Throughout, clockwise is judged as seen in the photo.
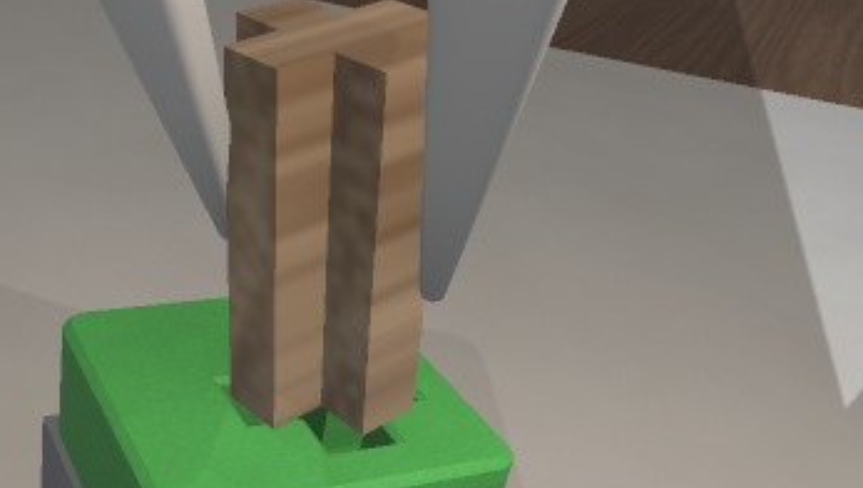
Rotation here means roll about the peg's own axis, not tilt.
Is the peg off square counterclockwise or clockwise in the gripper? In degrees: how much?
Clockwise, 29 degrees
